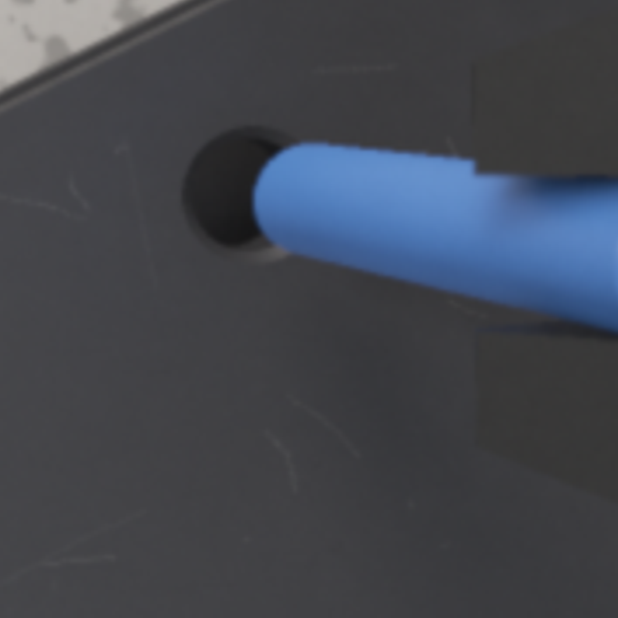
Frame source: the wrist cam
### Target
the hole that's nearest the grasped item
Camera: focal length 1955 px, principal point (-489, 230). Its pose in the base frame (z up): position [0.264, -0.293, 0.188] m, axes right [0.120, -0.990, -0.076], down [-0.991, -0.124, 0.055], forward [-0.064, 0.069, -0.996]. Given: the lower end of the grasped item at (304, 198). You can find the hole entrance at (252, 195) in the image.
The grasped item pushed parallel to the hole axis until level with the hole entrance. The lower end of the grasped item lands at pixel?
(263, 193)
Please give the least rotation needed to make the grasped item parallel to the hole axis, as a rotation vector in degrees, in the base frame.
[-5, 1, 0]
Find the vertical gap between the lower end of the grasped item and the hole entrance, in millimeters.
10
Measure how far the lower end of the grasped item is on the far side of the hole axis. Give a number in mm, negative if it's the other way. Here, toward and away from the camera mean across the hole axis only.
+1
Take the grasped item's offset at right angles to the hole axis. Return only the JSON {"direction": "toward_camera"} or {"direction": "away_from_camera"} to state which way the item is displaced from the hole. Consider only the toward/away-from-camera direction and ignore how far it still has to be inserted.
{"direction": "away_from_camera"}
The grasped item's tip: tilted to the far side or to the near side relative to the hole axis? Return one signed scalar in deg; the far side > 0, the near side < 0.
-5
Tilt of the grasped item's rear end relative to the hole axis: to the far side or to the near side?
Far side
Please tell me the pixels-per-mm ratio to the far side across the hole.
12.7
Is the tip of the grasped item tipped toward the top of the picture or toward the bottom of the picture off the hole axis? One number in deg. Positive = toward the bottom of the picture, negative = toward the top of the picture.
-1
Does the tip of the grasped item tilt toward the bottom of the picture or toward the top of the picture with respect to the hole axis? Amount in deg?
1° up
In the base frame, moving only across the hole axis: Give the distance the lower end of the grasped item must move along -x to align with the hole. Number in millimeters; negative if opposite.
0
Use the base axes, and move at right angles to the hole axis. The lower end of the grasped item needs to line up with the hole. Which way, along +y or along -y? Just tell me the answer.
+y
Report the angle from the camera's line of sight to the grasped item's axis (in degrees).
23
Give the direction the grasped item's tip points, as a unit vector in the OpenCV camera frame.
[-0.01, -0.09, 1.00]
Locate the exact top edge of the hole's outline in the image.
(261, 138)
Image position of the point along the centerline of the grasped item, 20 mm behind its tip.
(431, 220)
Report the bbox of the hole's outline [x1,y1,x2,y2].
[193, 137, 311, 252]
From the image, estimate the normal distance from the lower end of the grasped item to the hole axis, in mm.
1
